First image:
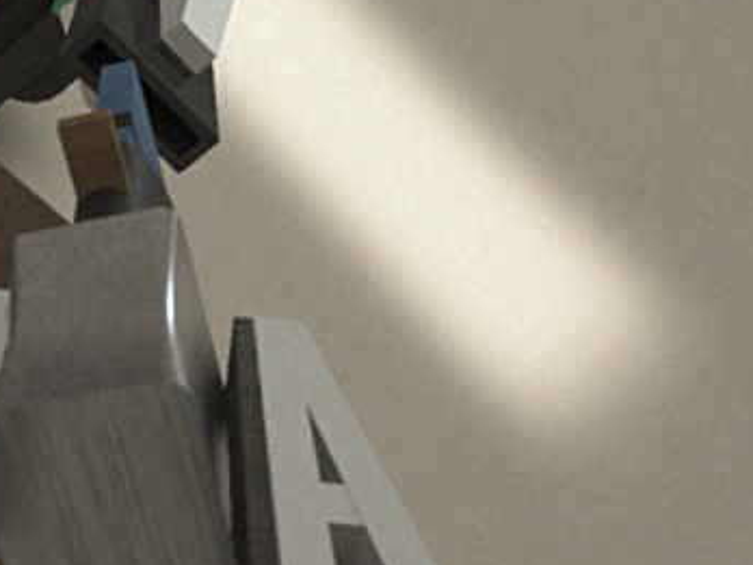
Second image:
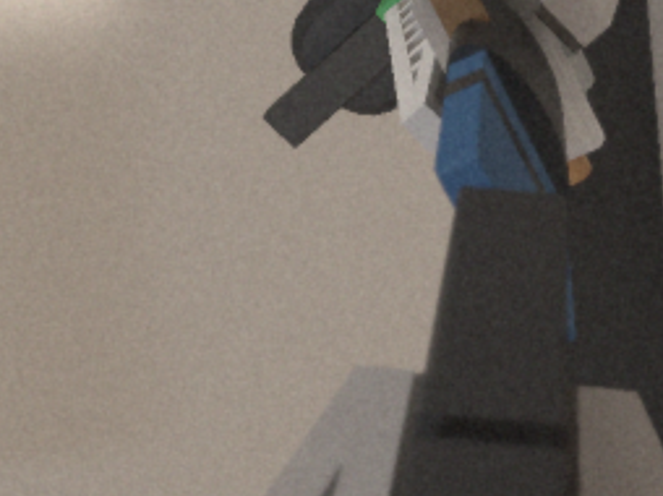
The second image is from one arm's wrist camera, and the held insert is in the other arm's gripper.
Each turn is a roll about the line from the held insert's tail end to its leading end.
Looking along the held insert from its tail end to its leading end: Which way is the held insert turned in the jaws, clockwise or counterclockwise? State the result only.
Counterclockwise
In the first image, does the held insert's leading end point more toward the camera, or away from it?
Away
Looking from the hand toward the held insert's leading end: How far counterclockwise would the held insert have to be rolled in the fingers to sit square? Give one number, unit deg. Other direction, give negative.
-18
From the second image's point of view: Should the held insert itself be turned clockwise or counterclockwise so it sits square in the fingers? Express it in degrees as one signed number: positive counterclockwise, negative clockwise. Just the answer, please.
18
